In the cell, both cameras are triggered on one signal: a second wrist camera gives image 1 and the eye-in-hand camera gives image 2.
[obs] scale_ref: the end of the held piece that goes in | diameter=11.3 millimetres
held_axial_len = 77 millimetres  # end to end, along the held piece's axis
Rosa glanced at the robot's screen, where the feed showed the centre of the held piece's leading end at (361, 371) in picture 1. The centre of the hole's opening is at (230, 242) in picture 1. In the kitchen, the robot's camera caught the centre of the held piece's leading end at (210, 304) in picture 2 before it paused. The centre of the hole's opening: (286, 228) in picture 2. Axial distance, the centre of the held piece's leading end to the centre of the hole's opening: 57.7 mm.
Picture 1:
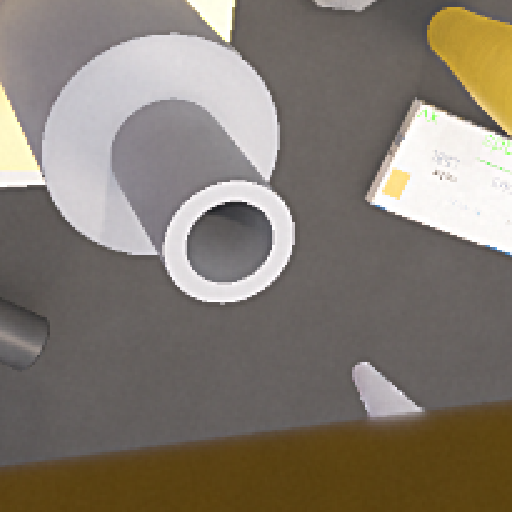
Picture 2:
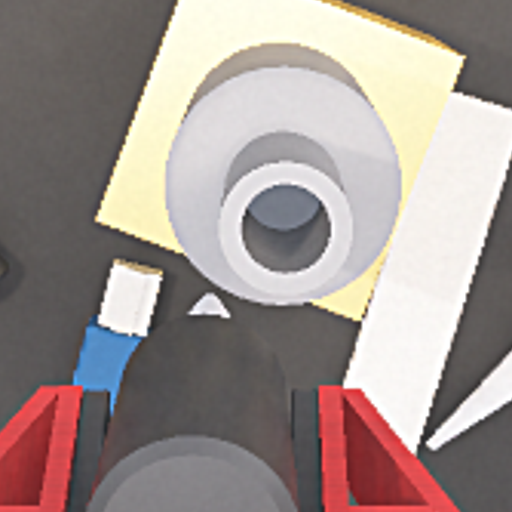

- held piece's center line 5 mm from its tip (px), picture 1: (377, 393)
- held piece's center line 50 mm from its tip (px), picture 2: (200, 433)
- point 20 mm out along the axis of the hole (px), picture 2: (287, 254)
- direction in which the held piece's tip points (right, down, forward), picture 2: [-0.01, -0.09, 1.00]
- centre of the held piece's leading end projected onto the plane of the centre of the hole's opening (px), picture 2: (222, 219)
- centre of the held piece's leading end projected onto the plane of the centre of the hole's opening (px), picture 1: (223, 184)
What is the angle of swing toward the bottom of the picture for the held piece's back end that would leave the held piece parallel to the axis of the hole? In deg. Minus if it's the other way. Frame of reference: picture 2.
0
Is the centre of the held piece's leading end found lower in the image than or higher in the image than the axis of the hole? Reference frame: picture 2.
higher
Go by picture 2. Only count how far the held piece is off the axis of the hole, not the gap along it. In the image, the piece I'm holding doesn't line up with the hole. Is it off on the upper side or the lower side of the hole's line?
upper
